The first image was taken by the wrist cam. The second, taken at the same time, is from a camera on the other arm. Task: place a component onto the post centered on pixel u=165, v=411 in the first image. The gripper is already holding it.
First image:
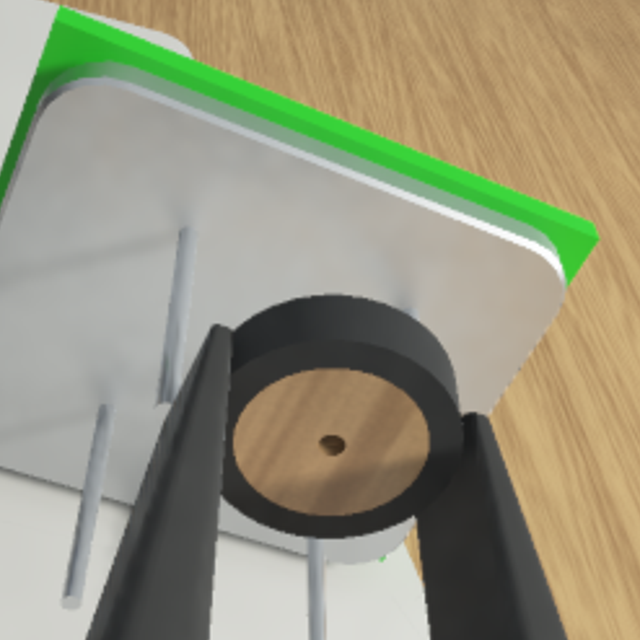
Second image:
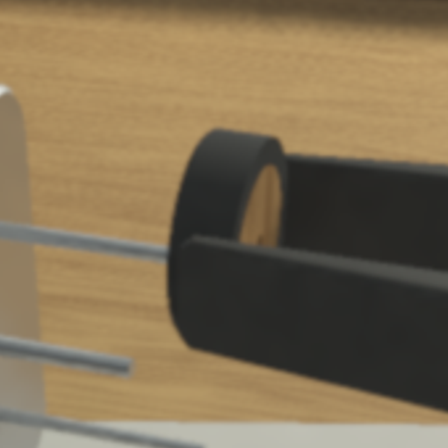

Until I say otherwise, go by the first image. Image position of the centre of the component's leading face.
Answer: (331, 393)
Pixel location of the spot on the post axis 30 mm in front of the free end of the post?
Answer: (143, 585)
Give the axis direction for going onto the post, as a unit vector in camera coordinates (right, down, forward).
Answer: [-0.07, -0.57, 0.82]
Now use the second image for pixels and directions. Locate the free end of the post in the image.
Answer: (132, 368)
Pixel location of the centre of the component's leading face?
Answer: (198, 235)
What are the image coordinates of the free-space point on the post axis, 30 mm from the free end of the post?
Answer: (322, 401)
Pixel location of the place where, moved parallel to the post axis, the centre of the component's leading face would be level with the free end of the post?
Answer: (167, 231)
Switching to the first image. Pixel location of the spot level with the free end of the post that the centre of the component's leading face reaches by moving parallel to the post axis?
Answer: (330, 368)
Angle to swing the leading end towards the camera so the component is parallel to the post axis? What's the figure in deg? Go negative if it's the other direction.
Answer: -0.2
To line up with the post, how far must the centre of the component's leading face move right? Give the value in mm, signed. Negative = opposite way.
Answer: -21
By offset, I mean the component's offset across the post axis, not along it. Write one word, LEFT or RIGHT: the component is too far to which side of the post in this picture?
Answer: RIGHT
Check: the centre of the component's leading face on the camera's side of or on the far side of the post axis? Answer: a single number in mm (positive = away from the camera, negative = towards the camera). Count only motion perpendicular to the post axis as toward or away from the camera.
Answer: -8
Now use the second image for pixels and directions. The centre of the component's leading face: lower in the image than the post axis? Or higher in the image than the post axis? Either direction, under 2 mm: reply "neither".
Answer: higher
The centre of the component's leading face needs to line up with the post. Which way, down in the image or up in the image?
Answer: down
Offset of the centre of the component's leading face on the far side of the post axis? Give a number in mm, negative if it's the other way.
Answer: +8
